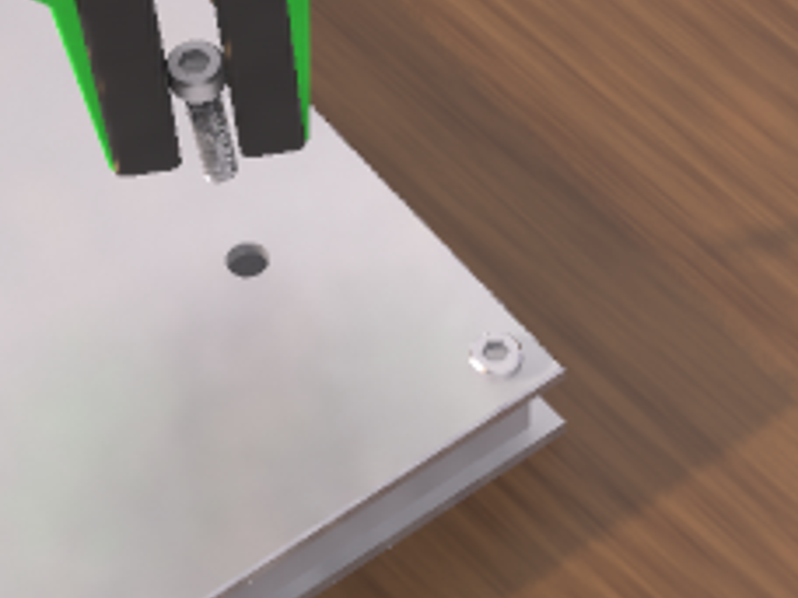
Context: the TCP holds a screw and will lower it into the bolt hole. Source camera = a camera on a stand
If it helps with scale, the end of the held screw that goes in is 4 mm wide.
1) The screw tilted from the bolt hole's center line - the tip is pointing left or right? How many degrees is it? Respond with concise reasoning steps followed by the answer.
Tip at (220, 169)
10 mm back along its center line: (206, 112)
If it were straight, that would be at (209, 107)
The difference has a component of 3.8 px left
At about 9.48 px/mm, that's 3.8 / 9.48 = 0.4 mm
Its top leans asin(0.4 / 10) = 2° that way, so its tip points right
Answer: Right, 2 degrees

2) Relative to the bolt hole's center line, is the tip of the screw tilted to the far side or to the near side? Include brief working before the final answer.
If it were straight, the screw would be seen about 41° from end-on
It's seen about 38° from end-on
Its top leans 41 - 38 = 3° to the near side, so its tip points to the far side
Answer: Far side

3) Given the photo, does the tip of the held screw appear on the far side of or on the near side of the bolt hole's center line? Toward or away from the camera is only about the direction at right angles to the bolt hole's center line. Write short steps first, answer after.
Tip at (220, 169), bolt hole at (247, 259)
Gap along the axis ≈ 13.2 mm
Pushed straight in, it lands at (234, 245)
Its miss has a component of 16.6 px to the far side
Scale that way ≈ 6.96 px/mm
Offset = 16.6 / 6.96 = 2.4 mm
Answer: Far side
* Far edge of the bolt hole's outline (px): (244, 242)
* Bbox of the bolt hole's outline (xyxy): [225, 242, 269, 277]
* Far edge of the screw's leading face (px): (218, 155)
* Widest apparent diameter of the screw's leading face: 36 px
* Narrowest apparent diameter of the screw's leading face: 29 px
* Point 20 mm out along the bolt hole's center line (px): (227, 143)
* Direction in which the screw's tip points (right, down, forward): [0.04, 0.43, 0.90]
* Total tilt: 4 degrees
